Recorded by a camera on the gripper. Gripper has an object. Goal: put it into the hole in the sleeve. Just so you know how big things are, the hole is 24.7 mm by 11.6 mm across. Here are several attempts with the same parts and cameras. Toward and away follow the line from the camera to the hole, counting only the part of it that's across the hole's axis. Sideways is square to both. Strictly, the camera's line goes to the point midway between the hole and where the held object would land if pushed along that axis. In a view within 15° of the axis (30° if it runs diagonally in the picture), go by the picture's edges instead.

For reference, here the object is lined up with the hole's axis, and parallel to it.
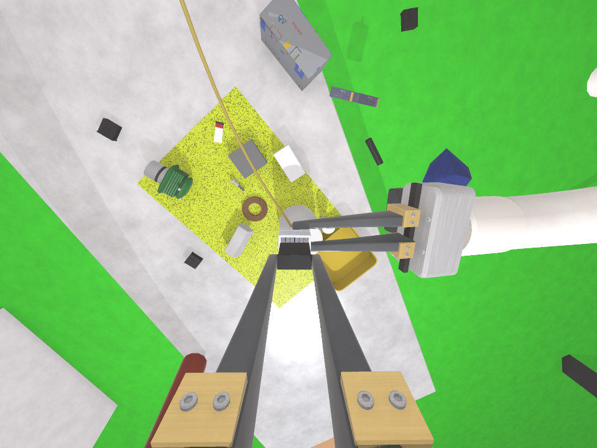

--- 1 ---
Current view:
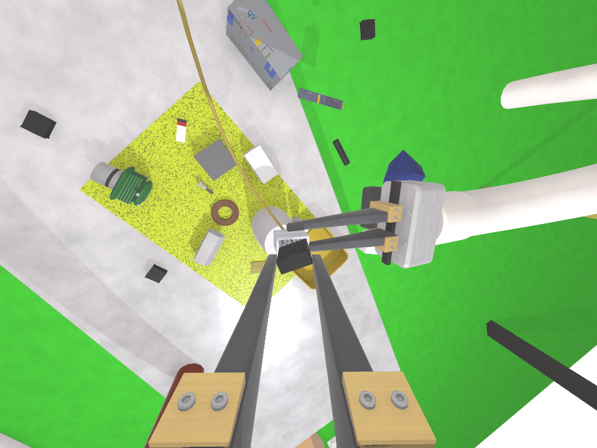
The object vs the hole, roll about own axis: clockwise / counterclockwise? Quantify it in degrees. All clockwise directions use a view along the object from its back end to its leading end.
21 deg counterclockwise
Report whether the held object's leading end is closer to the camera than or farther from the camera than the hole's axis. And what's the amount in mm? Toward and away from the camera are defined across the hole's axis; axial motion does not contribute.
0.0 mm
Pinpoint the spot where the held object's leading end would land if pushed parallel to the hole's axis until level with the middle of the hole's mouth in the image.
(293, 245)
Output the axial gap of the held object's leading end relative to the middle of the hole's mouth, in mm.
6.5

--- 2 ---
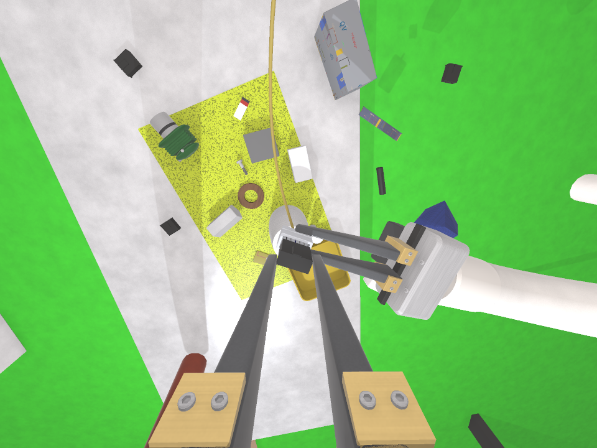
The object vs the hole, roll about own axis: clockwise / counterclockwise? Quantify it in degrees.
0 deg
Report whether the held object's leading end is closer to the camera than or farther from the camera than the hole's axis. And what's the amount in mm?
0.2 mm closer
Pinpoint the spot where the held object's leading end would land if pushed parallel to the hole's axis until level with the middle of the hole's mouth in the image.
(294, 245)
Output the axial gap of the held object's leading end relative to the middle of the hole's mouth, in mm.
6.1

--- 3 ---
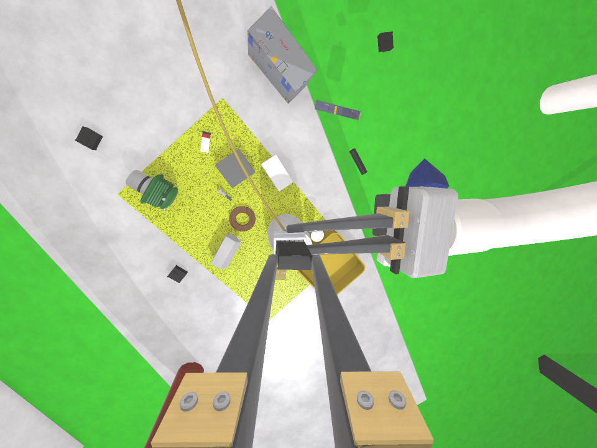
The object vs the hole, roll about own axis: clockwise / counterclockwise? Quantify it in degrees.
6 deg clockwise
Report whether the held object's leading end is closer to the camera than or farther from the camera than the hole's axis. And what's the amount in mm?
2.5 mm closer
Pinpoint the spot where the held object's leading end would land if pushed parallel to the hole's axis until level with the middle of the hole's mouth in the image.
(289, 243)
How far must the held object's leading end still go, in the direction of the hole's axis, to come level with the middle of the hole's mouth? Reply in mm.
Hard to tell from this far: roughly 0 to 21 mm. A closer look would settle it.

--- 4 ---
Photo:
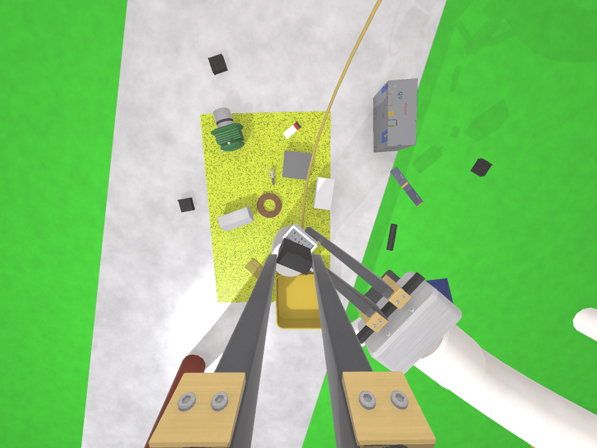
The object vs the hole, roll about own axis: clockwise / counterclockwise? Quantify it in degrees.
15 deg counterclockwise
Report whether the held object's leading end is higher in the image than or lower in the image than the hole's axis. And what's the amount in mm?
3.4 mm lower
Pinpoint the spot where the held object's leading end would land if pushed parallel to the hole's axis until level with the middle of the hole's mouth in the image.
(296, 245)
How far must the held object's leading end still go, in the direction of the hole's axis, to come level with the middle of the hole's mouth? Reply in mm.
Hard to tell when looking along the axis: roughly 4 to 25 mm. A look from the side would settle it.

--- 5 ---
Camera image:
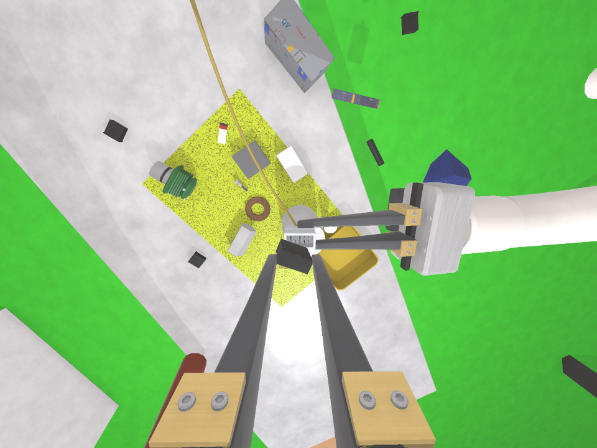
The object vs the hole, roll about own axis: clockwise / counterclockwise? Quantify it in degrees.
23 deg clockwise
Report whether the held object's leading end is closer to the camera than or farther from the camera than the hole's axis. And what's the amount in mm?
0.1 mm closer
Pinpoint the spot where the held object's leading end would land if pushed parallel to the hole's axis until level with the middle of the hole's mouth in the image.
(292, 241)
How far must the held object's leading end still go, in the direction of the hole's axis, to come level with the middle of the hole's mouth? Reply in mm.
Hard to tell from this far: roughly 7 to 29 mm. A closer look would settle it.
